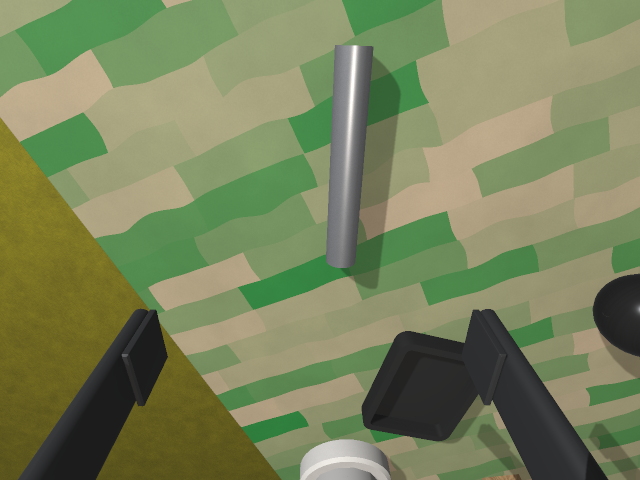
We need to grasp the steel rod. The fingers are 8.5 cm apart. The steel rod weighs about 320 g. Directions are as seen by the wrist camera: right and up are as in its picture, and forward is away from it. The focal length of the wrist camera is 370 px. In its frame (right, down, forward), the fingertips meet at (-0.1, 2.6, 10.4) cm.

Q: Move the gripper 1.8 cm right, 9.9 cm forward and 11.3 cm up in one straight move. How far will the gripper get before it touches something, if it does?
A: All the way
